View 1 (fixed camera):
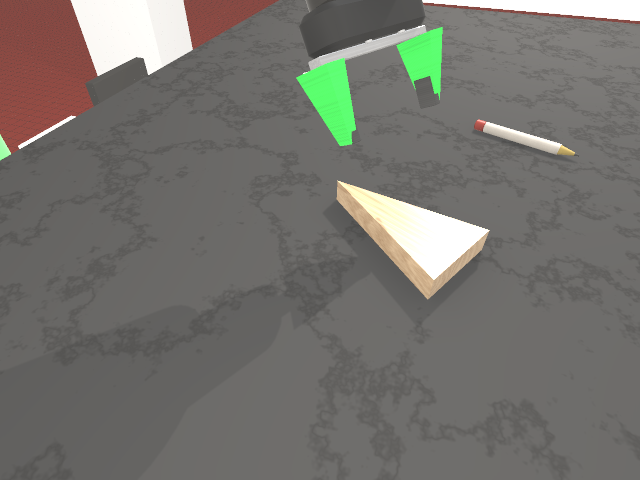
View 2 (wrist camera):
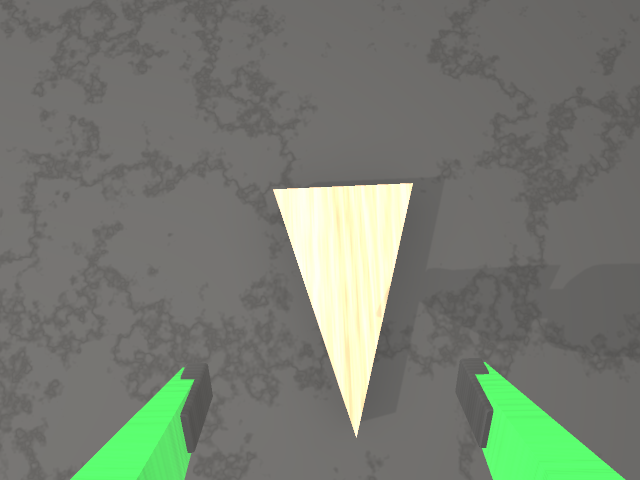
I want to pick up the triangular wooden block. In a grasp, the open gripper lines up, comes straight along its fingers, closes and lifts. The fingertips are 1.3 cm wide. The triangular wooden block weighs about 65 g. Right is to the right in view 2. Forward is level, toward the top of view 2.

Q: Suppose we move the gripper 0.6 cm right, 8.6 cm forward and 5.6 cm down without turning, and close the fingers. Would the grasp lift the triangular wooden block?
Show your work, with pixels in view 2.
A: Open fingertips: (259, 182) and (424, 179)
Their height above the table: 3.4 cm
Way in: clear.
Between the pads: nothing. They close 1.1 cm short of it.
Answer: No

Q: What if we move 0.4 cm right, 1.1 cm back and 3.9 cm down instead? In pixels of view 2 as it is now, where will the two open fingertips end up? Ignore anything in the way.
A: (244, 385) and (437, 382)

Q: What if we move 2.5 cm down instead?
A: (227, 366) and (436, 362)
